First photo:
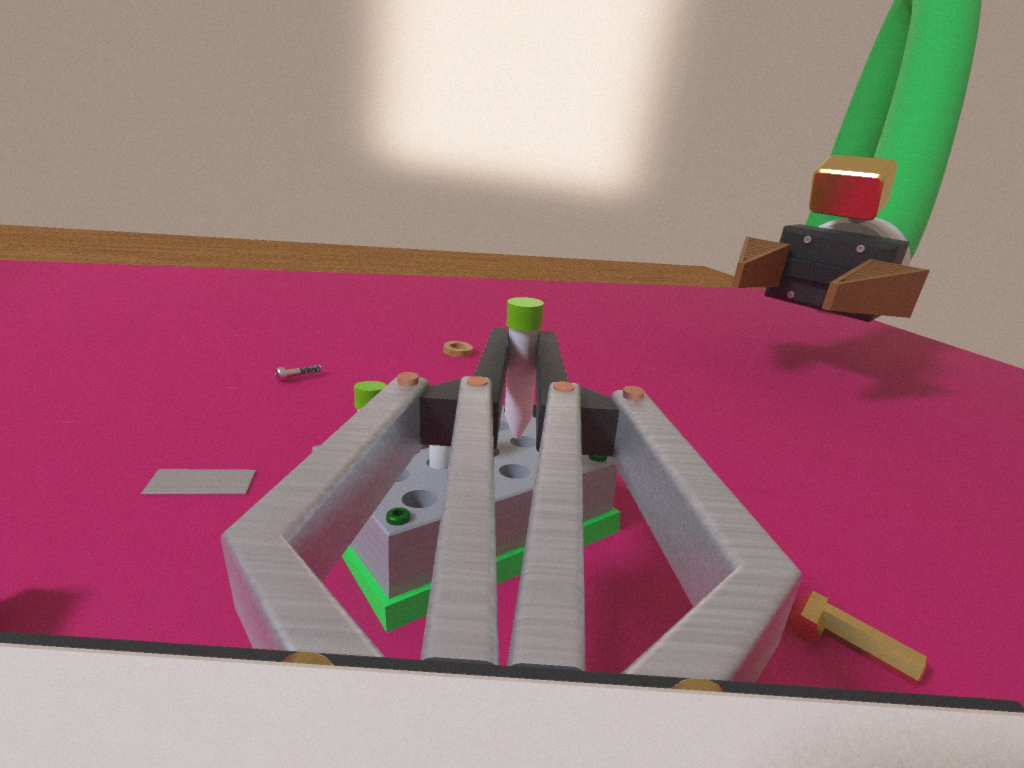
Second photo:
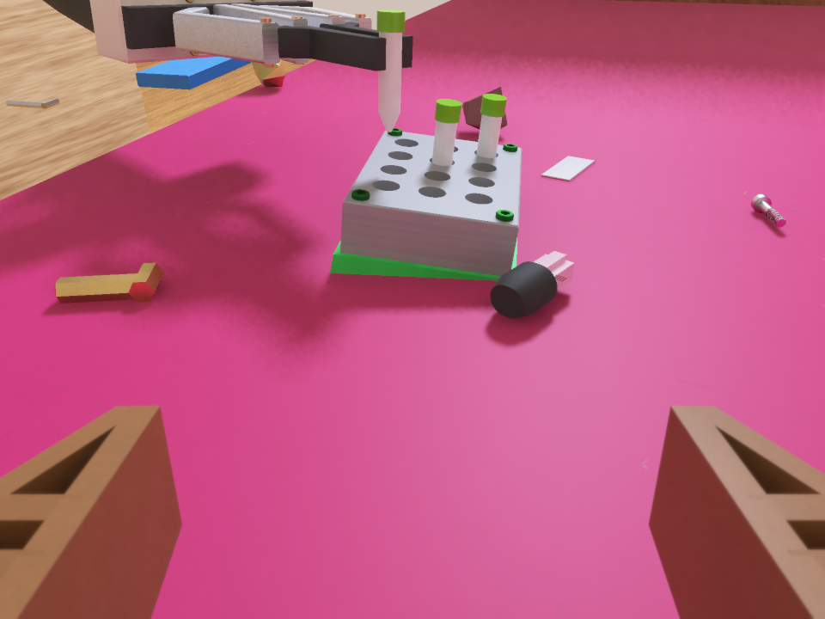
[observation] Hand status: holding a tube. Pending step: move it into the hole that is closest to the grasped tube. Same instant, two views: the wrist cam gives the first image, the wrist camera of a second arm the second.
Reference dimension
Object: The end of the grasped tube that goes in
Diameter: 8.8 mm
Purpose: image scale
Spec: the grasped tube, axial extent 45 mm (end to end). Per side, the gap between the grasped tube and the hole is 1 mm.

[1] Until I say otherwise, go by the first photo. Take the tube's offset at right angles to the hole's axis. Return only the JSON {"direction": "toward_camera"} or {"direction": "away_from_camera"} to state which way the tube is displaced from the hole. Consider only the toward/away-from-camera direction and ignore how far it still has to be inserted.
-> {"direction": "toward_camera"}

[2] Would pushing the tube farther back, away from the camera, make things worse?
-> No

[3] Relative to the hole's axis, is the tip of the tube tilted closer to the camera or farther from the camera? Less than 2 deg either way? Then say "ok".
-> Farther

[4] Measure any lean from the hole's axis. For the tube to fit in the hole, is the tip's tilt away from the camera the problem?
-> Yes
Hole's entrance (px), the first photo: x=514, y=471
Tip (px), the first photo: x=517, y=437
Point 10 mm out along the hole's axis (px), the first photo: x=516, y=444
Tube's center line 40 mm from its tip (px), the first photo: x=524, y=317
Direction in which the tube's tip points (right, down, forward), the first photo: [-0.05, 0.91, 0.41]
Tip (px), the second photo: x=389, y=131
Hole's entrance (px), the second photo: x=393, y=169
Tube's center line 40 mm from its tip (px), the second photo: x=390, y=24
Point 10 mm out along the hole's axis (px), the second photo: x=395, y=145
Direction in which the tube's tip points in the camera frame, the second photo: [-0.03, 0.90, 0.44]
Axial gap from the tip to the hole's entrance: 0.0146 m
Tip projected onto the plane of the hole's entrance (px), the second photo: x=386, y=166
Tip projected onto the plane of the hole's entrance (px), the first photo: x=514, y=477

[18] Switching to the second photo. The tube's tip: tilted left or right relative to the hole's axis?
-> Right

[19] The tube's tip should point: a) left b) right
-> a
